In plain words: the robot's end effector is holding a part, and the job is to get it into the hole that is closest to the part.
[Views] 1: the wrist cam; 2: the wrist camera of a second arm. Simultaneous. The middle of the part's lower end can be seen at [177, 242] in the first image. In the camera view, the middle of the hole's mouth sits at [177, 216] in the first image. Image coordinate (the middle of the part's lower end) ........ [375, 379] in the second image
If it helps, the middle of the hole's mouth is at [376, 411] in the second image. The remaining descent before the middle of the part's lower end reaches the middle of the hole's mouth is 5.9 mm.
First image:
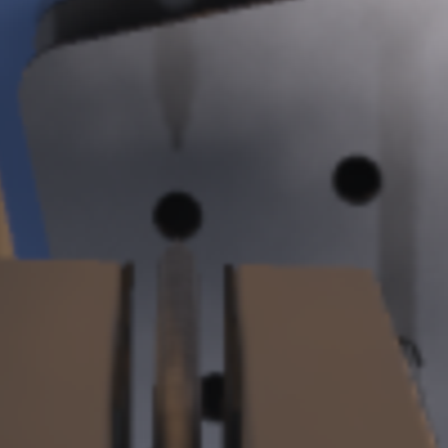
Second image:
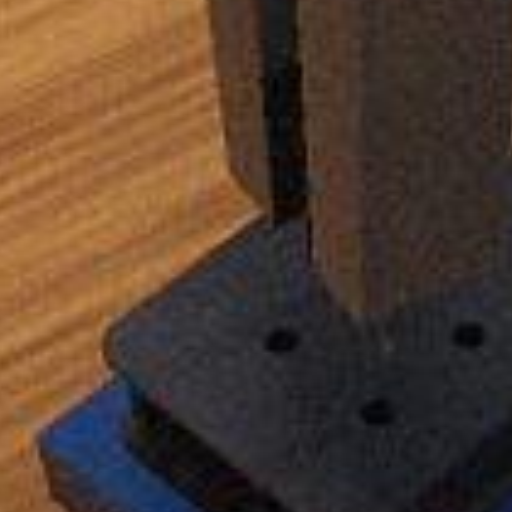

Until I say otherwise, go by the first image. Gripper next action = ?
It's lined up and straight, so slide it straight in.
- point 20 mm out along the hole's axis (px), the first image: [176, 315]
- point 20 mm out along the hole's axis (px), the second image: [373, 298]
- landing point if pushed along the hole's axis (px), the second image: [376, 410]
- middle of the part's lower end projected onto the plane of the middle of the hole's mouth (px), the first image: [178, 216]
